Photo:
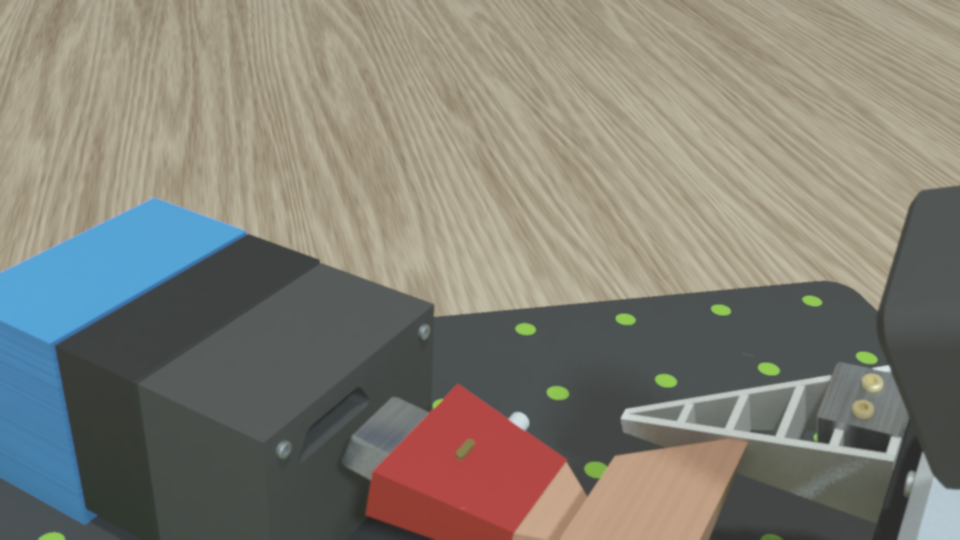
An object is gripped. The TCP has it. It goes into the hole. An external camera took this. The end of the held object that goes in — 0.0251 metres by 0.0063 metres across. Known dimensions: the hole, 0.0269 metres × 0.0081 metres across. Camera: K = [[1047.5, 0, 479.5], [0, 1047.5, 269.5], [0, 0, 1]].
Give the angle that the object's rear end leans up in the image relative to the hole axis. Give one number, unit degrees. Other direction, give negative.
-4
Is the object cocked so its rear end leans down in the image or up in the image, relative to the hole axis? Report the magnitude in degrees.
Down, 4°
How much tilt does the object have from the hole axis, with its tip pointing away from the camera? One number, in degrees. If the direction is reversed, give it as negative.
-7
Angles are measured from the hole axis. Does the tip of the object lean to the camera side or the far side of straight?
It leans to the camera side, by 7°.
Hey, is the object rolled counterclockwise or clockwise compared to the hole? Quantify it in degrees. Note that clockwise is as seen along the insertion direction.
Clockwise, 1°
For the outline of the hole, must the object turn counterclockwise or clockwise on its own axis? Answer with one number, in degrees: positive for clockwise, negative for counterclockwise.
-1
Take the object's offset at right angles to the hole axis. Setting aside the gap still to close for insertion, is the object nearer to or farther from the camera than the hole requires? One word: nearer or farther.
farther
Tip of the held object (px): (372, 424)
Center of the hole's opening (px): (334, 420)
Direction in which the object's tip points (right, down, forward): [-0.87, -0.38, 0.32]
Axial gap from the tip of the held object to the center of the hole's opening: 0.008 m
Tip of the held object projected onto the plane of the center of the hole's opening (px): (343, 412)
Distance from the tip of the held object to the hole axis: 0.003 m
